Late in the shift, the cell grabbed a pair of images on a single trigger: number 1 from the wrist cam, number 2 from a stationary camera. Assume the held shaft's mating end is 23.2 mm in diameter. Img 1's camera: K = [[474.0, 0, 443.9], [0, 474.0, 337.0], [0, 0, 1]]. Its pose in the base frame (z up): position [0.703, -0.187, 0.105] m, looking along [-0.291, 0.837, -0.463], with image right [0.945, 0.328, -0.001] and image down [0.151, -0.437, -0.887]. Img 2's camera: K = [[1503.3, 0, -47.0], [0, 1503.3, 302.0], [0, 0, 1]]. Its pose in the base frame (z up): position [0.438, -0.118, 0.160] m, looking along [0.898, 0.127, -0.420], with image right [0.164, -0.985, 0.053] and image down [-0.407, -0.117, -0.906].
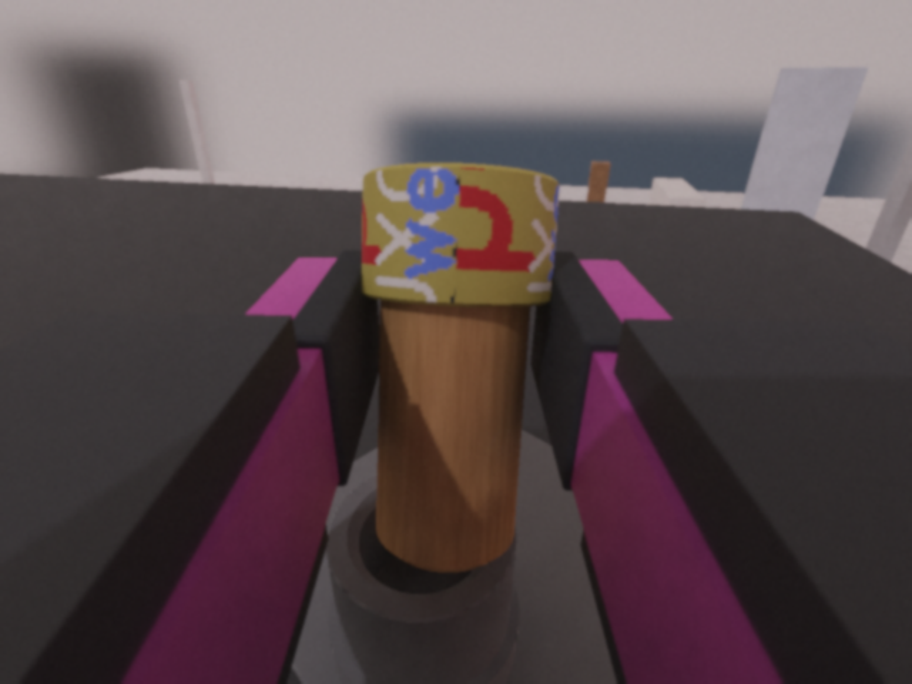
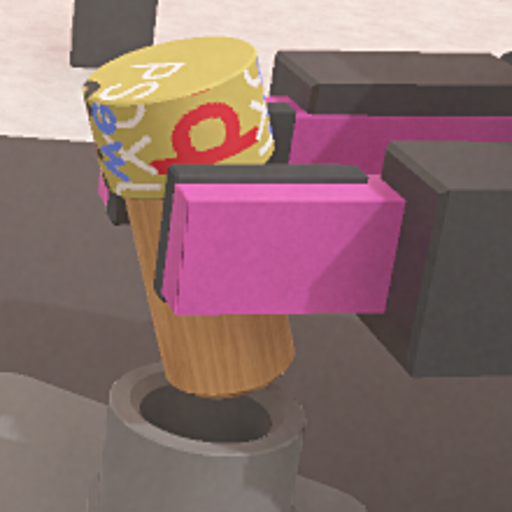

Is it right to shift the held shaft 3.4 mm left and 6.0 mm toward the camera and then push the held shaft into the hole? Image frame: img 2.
No. Swing the held shaft's back end 17° right and 5° away from the camera, pivoting on its tip. Then make that move, and slide it straight in.
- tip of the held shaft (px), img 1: (444, 535)
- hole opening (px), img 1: (421, 527)
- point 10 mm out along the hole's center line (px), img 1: (420, 487)
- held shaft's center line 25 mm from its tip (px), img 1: (451, 393)
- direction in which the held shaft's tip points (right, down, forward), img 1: [-0.04, 0.98, 0.17]
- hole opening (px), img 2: (206, 404)
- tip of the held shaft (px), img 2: (231, 370)
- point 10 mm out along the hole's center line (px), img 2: (213, 354)
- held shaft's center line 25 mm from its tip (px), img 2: (205, 246)
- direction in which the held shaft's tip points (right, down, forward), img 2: [0.26, 0.87, 0.42]
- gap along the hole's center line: 4.5 mm
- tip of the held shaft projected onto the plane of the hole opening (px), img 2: (227, 392)
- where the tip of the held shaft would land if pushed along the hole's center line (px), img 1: (444, 553)
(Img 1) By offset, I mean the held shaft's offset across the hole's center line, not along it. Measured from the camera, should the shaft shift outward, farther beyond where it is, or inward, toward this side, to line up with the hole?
Outward
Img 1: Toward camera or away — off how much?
5.5 mm toward the camera.
